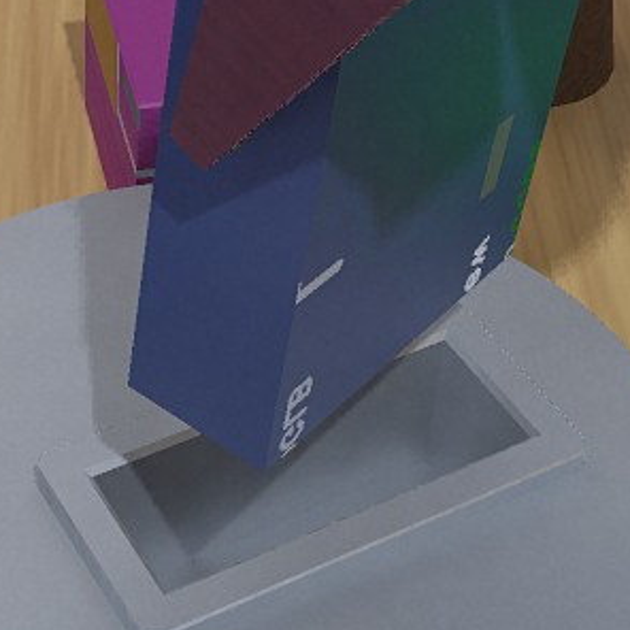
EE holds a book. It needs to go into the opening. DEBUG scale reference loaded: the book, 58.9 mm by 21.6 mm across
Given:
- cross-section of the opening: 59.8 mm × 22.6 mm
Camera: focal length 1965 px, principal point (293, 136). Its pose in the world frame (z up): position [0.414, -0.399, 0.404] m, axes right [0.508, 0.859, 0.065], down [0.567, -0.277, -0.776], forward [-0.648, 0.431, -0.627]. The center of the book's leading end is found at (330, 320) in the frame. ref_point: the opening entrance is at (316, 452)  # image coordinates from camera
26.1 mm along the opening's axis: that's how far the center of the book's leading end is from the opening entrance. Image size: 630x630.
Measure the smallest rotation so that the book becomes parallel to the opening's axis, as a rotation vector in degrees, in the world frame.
[5, 0, 0]

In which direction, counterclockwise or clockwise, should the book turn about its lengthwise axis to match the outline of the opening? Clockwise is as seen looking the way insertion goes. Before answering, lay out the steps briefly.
Across its lower end, its midline runs from (271, 285) to (390, 356)
Matched to the opening, that would run from (292, 275) to (369, 368)
So it's rolled about 23° counterclockwise
Answer: Clockwise

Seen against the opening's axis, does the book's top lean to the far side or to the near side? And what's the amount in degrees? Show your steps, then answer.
Lower end at (330, 320)
30 mm back along its center line: (366, 143)
If it were straight, that would be at (348, 148)
The difference has a component of 7.5 px to the far side
At about 5.03 px/mm, that's 7.5 / 5.03 = 1.5 mm
Its top leans asin(1.5 / 30) = 3° that way, so its lower end points to the near side
Answer: 3° to the far side

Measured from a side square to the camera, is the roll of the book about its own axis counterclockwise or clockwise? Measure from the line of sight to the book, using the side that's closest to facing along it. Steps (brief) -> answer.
Across its lower end, its midline runs from (271, 285) to (390, 356)
Square to the camera, that would run from (257, 305) to (402, 335)
So it's rolled about 28° clockwise
Answer: Clockwise

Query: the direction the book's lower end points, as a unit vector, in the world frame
[0.00, -0.09, -1.00]

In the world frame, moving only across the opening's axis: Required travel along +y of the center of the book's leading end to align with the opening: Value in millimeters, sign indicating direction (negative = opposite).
0.0

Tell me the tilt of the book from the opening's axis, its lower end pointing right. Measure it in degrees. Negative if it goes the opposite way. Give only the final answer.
-4

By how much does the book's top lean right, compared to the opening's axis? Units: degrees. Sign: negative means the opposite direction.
+4
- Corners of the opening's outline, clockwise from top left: (92, 472), (445, 335), (531, 433), (167, 587)
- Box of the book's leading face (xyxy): [134, 193, 503, 473]
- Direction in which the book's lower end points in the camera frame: [-0.14, 0.80, 0.59]
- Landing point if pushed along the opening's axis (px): (316, 451)
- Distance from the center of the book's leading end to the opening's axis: 0.1 mm
